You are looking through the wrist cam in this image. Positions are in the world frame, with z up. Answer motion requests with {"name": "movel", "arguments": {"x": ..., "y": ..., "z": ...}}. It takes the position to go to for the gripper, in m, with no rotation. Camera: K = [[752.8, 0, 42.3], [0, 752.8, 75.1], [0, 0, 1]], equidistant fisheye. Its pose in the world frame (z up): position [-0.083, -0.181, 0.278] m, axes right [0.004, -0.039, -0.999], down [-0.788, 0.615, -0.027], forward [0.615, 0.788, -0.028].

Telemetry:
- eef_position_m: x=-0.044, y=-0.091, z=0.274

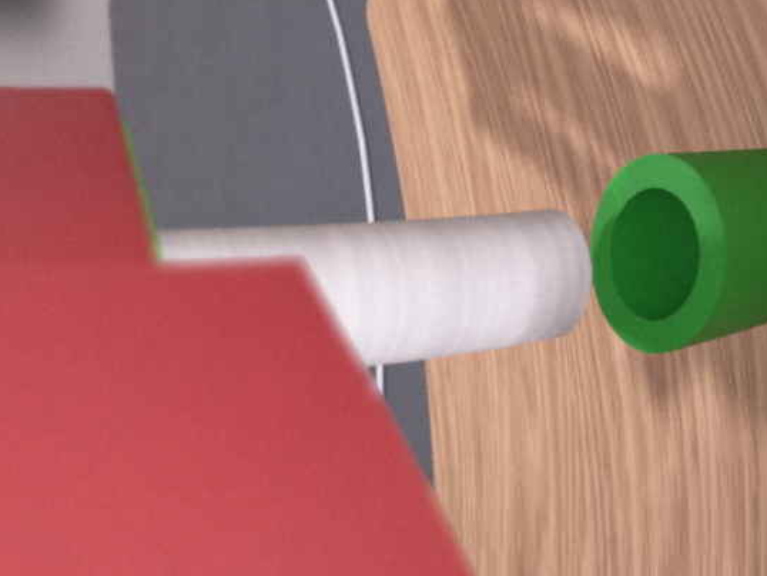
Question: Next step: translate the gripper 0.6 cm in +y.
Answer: {"name": "movel", "arguments": {"x": -0.044, "y": -0.085, "z": 0.274}}
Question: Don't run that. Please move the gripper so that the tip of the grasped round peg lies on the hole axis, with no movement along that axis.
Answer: {"name": "movel", "arguments": {"x": -0.046, "y": -0.099, "z": 0.274}}
